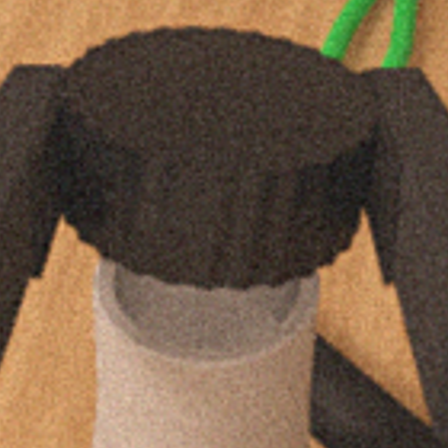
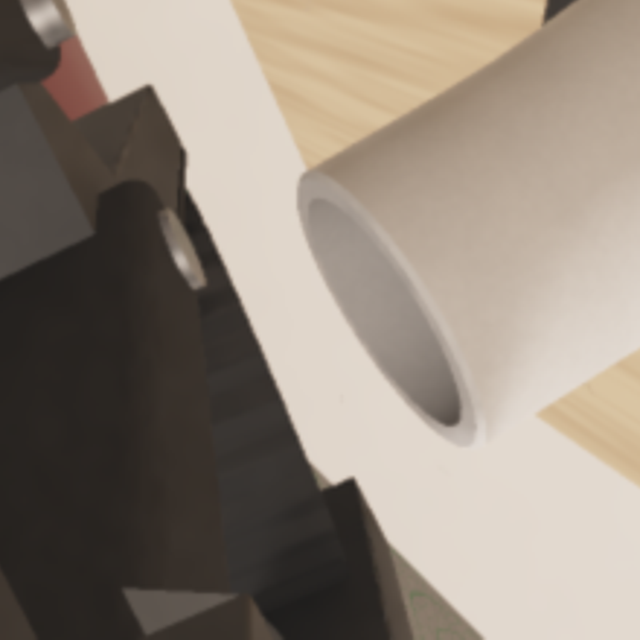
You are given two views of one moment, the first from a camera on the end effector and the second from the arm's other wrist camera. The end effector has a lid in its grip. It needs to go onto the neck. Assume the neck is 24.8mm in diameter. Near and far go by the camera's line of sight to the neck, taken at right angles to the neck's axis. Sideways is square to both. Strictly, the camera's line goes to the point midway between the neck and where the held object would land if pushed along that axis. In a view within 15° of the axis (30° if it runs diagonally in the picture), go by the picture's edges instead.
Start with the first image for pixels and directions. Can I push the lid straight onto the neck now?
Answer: Not yet. Swing the lid's back end 5 degrees left and 10 degrees towards the camera, pivoting on its leading end. Move the lid 1 mm towards the camera. Then push it straight on.

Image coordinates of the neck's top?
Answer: (206, 279)

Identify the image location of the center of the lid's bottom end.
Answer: (209, 201)

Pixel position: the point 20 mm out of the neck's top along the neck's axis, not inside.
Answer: (210, 139)

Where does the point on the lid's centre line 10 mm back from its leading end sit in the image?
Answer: (219, 117)

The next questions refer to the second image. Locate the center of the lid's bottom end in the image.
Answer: (264, 374)

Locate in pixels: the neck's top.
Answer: (380, 310)

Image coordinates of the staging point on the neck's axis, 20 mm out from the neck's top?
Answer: (167, 439)

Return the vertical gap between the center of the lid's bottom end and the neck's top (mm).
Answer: 11 mm

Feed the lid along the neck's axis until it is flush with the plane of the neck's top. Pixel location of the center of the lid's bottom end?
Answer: (374, 307)

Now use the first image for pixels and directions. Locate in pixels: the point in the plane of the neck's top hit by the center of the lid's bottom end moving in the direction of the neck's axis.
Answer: (207, 271)

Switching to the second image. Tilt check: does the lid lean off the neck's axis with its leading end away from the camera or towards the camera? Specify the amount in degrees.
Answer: towards, 8 degrees

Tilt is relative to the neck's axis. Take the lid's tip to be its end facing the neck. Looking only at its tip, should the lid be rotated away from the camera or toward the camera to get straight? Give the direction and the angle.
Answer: Away from the camera, 8°
